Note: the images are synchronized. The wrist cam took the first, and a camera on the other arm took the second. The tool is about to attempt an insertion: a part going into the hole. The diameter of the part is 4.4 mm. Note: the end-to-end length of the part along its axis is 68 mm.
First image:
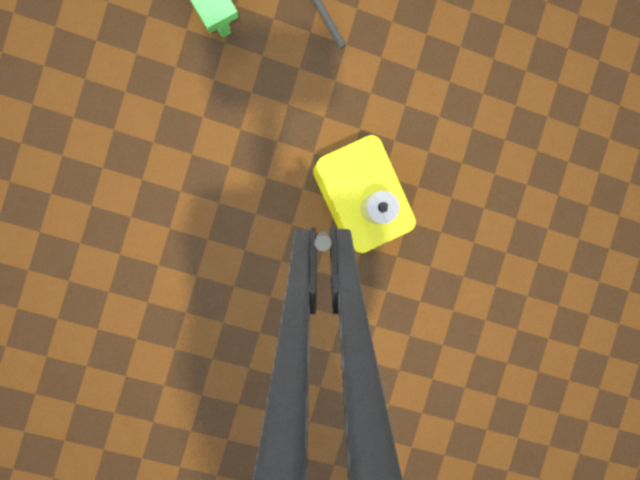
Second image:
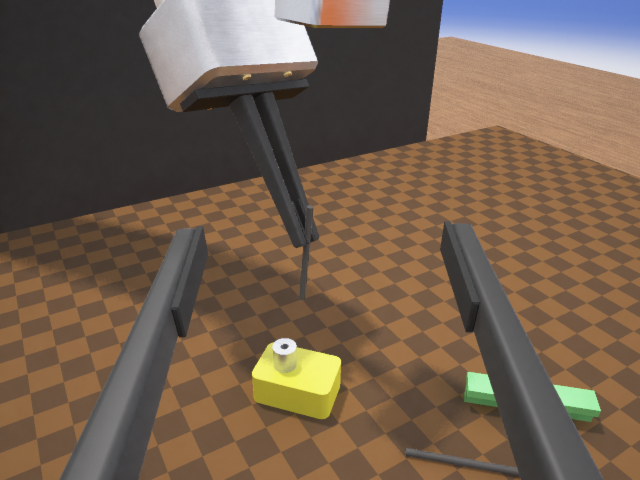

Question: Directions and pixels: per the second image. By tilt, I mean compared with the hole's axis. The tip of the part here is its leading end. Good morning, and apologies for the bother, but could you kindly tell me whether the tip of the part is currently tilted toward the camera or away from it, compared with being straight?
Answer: Toward
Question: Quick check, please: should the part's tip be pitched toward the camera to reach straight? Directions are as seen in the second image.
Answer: No
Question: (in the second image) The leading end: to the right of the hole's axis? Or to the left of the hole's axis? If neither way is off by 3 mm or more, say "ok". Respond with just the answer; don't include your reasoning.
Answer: right
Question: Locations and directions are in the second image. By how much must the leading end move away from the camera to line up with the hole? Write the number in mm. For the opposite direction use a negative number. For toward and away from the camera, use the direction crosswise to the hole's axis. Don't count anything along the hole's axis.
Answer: -30.6
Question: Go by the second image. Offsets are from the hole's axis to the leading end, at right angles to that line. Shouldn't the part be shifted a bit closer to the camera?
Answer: Yes
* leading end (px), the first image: x=322, y=236
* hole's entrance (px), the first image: x=383, y=207
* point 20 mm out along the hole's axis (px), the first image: x=395, y=205
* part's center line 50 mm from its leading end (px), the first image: x=322, y=240
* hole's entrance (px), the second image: x=284, y=346
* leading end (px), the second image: x=302, y=298
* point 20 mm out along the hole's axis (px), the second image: x=283, y=322
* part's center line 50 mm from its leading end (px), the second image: x=307, y=232
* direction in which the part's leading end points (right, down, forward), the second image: [-0.09, 0.89, 0.44]
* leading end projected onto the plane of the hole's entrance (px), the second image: x=302, y=315
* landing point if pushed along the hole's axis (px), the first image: x=319, y=235
